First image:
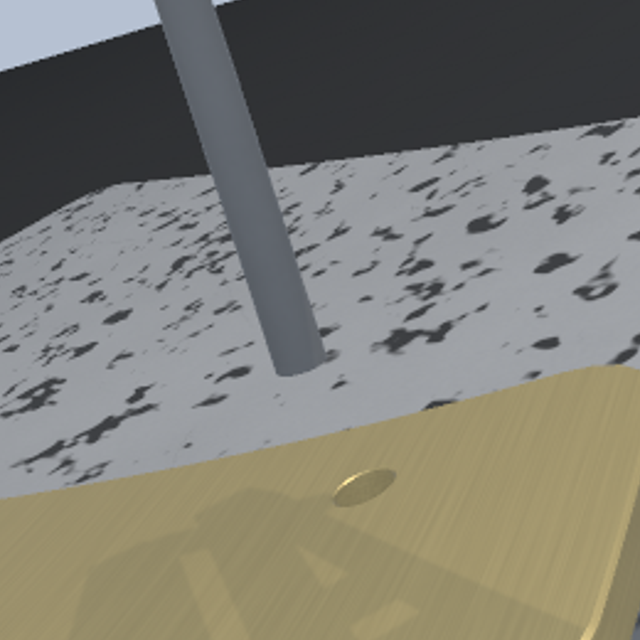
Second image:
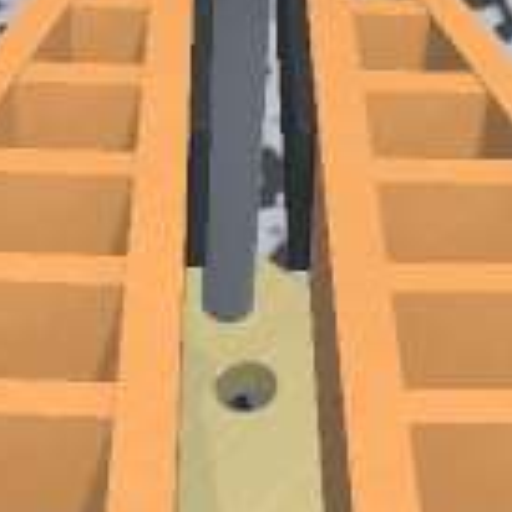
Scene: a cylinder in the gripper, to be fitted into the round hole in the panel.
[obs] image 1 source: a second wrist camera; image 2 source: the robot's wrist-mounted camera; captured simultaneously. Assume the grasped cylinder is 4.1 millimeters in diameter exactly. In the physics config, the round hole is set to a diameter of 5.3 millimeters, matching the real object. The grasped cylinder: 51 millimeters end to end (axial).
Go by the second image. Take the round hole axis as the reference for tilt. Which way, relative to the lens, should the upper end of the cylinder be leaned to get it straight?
Away from the lens

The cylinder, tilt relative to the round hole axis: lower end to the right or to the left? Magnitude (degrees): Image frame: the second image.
Left, 7.4 degrees

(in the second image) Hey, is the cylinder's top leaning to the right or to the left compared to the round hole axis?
Right

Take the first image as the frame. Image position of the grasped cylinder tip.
(301, 365)

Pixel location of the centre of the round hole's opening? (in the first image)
(363, 486)

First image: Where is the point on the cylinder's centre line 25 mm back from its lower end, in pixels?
(203, 61)

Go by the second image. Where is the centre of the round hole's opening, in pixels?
(245, 385)

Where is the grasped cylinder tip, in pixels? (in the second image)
(227, 302)

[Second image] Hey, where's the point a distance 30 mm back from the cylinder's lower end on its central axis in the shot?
(239, 45)

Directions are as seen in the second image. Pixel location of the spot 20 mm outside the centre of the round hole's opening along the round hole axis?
(220, 238)

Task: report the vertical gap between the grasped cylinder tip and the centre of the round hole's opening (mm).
11.9 mm

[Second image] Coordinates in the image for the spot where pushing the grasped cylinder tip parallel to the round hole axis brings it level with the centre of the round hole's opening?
(242, 387)

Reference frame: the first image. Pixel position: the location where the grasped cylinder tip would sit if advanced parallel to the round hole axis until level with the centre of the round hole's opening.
(361, 489)
